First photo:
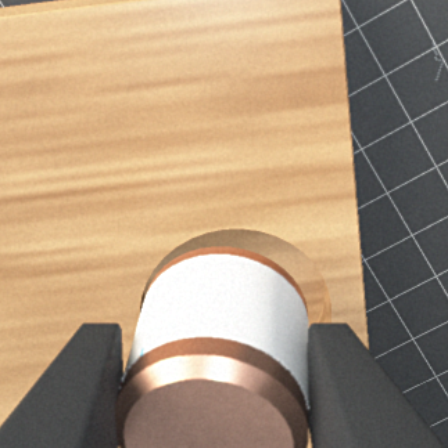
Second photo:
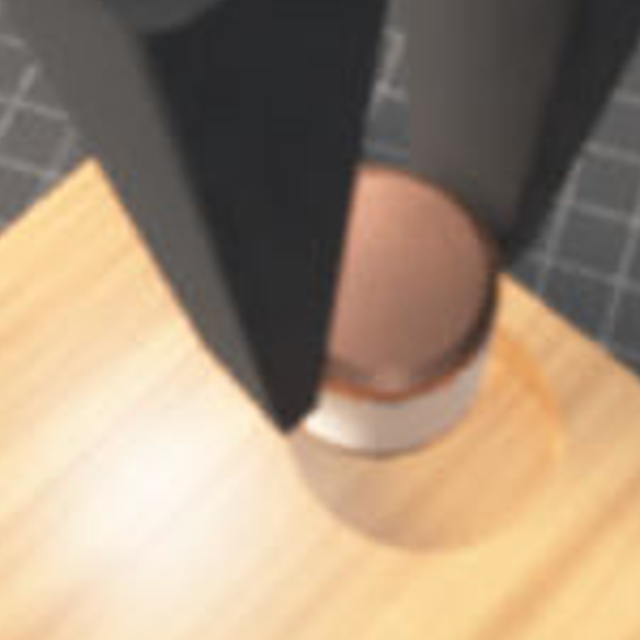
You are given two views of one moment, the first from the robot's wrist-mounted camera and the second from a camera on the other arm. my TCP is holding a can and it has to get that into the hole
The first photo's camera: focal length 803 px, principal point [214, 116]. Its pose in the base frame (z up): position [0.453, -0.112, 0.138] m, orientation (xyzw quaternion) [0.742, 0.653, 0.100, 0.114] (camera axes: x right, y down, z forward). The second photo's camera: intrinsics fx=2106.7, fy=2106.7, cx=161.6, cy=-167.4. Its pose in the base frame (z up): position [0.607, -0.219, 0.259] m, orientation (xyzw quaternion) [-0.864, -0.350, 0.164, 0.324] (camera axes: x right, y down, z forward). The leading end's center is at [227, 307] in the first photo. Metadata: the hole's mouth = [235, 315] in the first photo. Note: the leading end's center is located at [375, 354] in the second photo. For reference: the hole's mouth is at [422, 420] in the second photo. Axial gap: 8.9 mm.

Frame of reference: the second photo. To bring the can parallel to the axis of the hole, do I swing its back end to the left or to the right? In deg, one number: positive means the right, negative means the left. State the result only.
-1
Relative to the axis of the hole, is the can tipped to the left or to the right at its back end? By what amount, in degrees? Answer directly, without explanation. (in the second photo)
Right, 1°
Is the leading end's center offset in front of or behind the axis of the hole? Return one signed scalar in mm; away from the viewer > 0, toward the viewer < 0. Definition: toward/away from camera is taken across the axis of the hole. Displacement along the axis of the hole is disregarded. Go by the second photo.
+3.9
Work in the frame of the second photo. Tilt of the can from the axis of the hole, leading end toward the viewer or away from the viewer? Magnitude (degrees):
Away, 10°
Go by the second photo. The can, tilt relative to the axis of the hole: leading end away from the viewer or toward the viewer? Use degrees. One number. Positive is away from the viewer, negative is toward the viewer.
+10
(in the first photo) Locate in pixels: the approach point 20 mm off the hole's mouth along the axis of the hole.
[239, 384]
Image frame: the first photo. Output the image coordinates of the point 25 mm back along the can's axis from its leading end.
[211, 421]
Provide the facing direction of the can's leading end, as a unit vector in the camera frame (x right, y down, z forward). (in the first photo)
[0.10, -0.42, 0.90]
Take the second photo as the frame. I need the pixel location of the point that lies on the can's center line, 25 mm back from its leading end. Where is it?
[382, 282]
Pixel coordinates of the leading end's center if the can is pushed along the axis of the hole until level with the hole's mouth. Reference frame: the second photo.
[374, 388]
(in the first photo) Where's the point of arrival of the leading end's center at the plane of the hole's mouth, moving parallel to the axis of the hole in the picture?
[226, 280]
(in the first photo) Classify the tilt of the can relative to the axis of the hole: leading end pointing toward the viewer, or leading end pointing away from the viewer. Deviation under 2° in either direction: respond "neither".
Toward
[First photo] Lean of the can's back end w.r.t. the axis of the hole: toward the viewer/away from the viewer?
Away
